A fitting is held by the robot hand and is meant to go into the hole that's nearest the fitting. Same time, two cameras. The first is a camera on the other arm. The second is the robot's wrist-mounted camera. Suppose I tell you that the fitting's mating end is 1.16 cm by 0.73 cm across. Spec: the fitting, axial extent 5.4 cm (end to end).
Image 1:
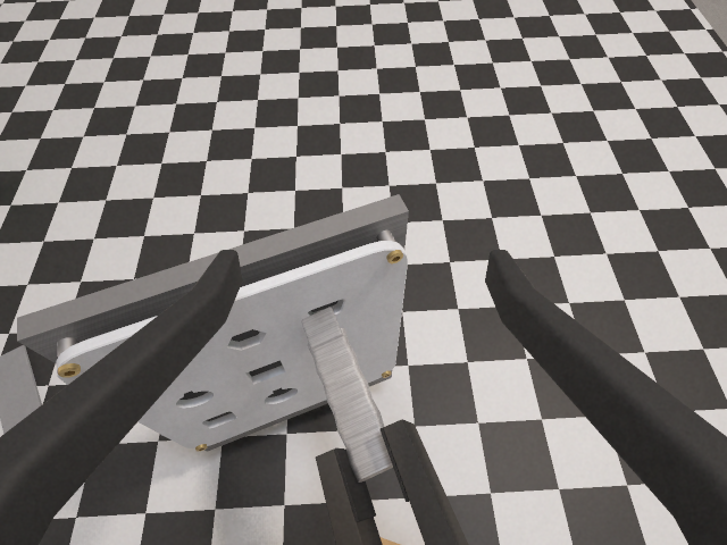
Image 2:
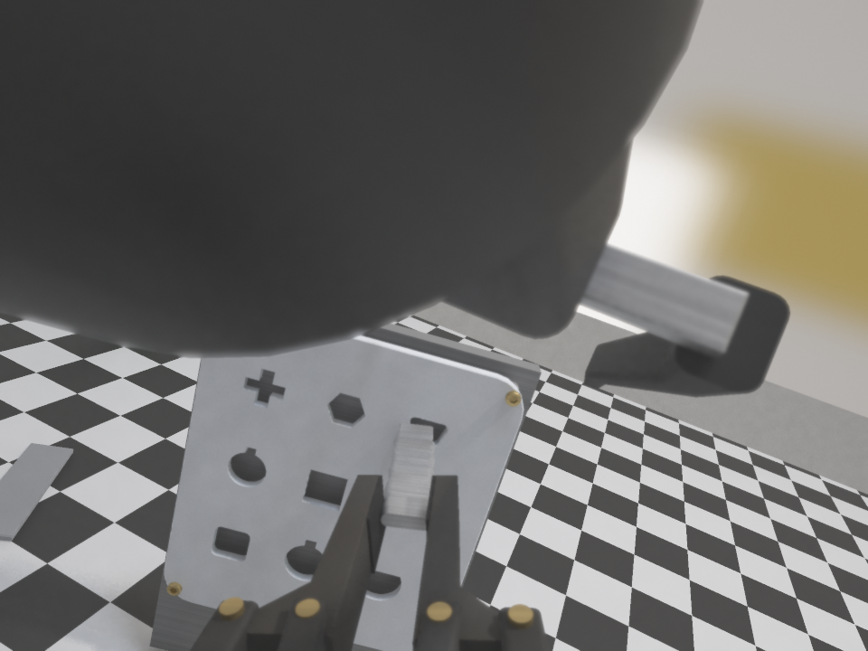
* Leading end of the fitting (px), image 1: (318, 317)
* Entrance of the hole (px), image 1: (327, 311)
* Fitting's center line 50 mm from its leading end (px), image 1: (373, 458)
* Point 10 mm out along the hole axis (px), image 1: (337, 335)
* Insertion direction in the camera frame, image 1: [-0.37, -0.79, 0.48]
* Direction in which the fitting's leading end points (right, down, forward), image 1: [-0.37, -0.76, 0.53]
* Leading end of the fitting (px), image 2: (415, 433)
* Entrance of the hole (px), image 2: (426, 432)
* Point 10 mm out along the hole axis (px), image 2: (425, 446)
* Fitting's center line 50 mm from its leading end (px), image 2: (406, 513)
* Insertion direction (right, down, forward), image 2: [0.03, -0.31, 0.95]
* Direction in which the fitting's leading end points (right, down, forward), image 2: [0.02, -0.25, 0.97]
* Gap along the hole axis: 0.0006 m
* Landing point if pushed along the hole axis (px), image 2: (415, 432)
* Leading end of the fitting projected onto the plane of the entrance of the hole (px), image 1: (318, 316)
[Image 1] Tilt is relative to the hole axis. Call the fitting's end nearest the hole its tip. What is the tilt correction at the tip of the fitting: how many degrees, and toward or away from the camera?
3.5° toward the camera
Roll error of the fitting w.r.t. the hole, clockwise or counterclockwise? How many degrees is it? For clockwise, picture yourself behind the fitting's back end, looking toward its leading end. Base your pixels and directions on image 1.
Counterclockwise, 9.3°
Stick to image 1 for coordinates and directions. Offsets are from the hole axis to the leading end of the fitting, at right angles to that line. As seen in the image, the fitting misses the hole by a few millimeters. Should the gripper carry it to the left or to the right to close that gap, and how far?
To the right, 3.6 mm
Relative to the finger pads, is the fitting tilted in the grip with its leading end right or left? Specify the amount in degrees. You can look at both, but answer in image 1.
Left, 3.8°
